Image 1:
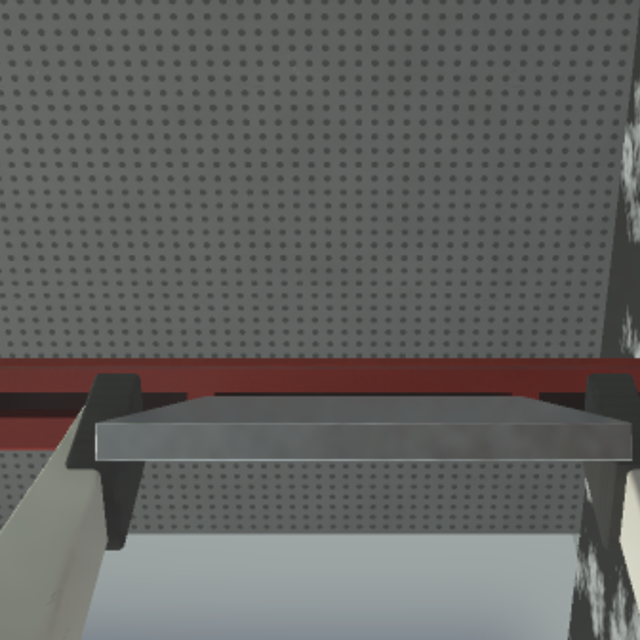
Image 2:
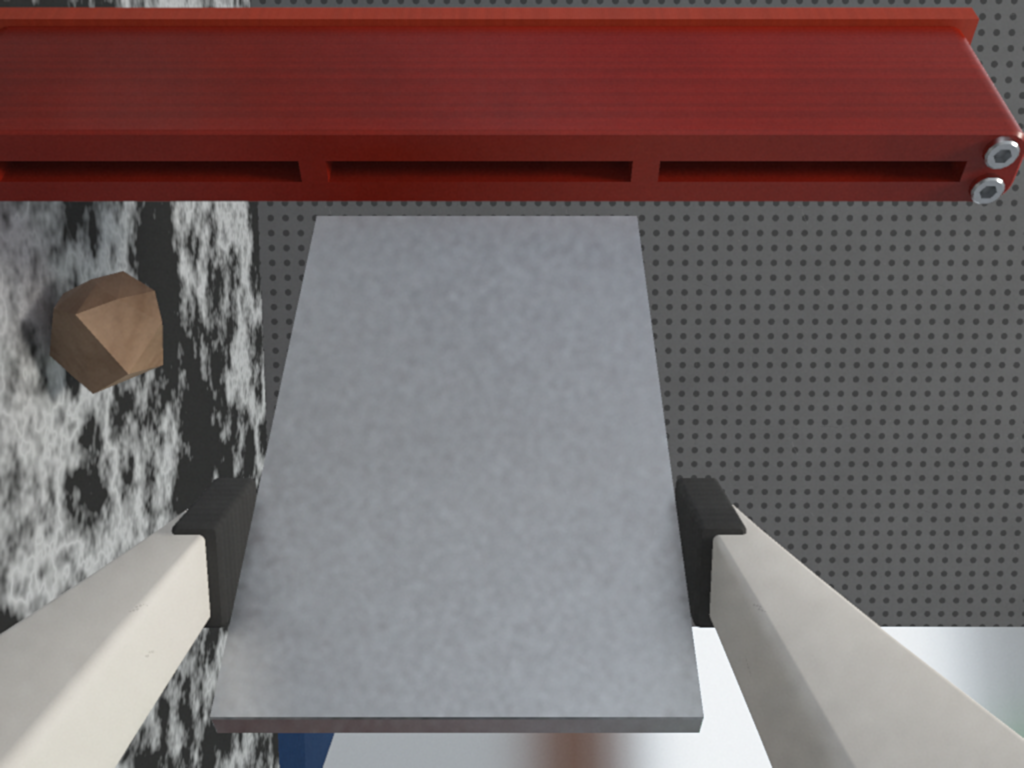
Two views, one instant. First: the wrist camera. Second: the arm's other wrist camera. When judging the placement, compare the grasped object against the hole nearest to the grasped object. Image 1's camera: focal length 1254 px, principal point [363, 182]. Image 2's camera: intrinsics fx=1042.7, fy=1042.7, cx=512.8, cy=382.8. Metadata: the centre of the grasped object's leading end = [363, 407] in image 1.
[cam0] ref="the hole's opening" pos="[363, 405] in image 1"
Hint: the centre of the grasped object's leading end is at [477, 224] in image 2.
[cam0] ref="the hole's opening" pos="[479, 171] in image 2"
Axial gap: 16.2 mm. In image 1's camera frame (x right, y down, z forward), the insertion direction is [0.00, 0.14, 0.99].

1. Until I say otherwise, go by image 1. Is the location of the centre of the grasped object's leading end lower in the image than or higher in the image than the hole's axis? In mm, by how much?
0 mm
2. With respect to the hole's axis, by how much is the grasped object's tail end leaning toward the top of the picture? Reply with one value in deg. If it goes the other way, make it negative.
0
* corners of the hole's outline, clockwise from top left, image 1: [214, 392], [512, 392], [513, 417], [213, 417]
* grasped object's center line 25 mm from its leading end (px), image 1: [363, 413]
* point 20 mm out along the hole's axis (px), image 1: [363, 409]
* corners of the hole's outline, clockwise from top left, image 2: [325, 160], [632, 160], [630, 182], [328, 182]
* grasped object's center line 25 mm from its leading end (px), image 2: [473, 317]
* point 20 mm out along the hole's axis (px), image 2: [477, 236]
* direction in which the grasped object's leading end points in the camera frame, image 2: [0.00, -0.72, 0.69]
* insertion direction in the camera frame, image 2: [0.00, -0.72, 0.69]
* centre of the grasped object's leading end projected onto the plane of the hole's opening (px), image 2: [479, 172]
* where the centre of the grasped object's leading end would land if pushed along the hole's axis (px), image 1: [363, 403]
